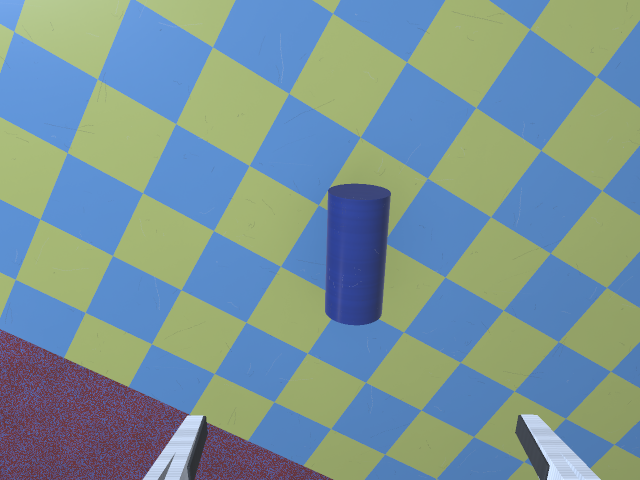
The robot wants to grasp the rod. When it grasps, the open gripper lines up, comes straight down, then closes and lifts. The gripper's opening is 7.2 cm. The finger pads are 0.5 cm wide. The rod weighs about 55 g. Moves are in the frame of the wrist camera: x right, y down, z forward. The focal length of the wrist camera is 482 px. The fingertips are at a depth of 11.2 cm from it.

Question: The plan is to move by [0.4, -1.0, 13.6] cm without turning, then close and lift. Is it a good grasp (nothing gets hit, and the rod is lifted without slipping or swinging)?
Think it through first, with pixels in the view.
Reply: Open fingertips: [275, 303] and [415, 302]
Their height above the table: 4.3 cm
Way in: clear.
Between the pads: nothing. They close 1.0 cm short of it.
Answer: No

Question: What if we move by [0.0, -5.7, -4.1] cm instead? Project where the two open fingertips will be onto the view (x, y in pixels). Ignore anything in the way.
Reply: [141, 143] and [630, 143]
